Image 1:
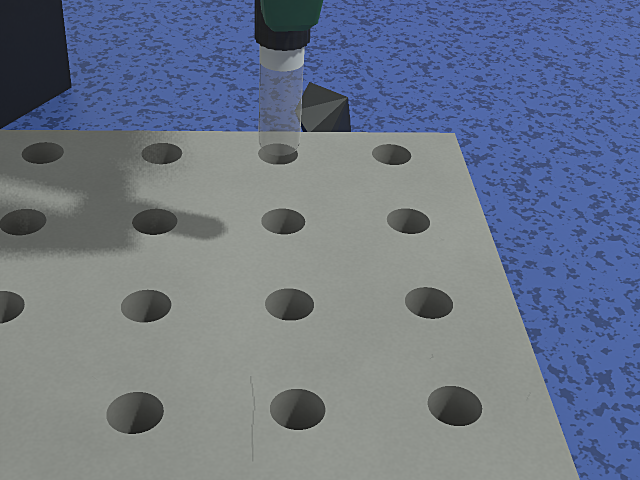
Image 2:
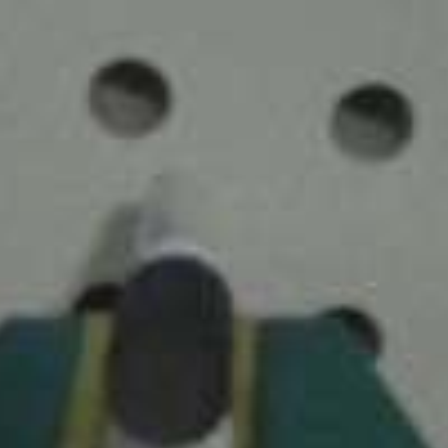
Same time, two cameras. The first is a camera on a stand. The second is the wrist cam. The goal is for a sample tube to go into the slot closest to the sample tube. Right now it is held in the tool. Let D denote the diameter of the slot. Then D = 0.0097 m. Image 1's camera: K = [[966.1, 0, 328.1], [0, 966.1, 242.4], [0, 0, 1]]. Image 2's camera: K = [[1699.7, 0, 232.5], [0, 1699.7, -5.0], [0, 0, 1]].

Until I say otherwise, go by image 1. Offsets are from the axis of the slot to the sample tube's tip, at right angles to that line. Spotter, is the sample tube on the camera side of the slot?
Yes
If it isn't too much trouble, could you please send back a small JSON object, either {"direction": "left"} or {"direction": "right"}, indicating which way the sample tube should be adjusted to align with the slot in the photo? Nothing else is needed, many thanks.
{"direction": "right"}
